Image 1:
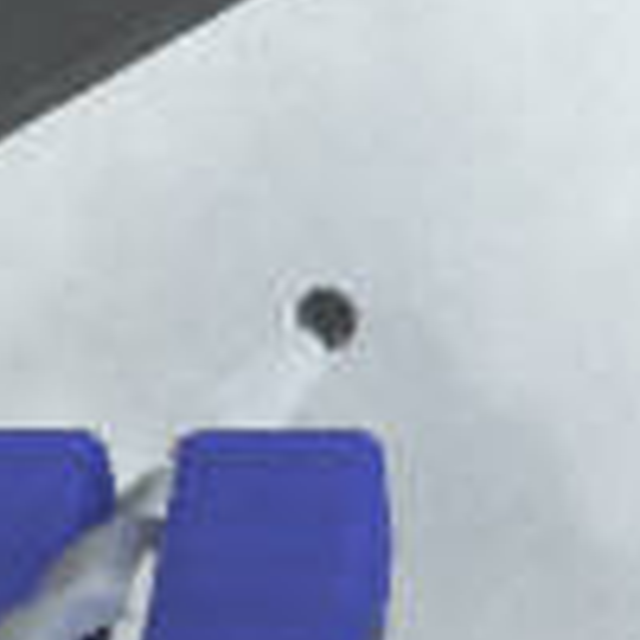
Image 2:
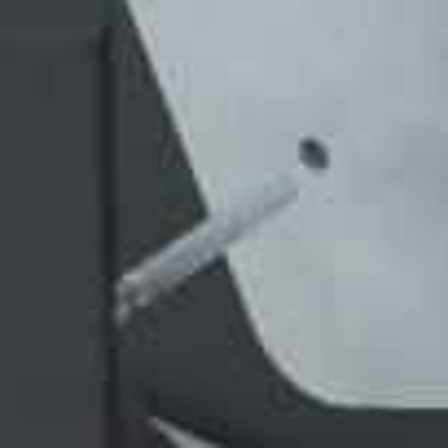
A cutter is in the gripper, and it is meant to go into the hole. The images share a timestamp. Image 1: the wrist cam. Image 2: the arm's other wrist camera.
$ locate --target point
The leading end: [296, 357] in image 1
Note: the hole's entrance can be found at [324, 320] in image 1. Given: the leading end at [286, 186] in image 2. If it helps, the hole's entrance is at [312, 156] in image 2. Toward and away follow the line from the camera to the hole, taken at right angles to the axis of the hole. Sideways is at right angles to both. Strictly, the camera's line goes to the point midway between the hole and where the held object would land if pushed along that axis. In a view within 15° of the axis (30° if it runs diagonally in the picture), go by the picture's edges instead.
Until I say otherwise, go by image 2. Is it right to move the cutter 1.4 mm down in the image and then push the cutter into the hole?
No. That move goes the wrong way. Shift the cutter 1.4 mm up in the image. Then slide it straight in.
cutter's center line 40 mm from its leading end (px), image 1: [129, 548]
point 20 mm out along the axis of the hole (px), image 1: [279, 387]
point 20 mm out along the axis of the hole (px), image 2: [207, 221]
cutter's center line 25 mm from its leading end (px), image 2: [144, 283]
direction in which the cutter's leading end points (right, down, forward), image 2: [0.68, -0.39, 0.62]
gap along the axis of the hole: 6.6 mm
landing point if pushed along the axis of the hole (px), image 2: [319, 165]
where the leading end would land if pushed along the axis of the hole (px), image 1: [310, 336]
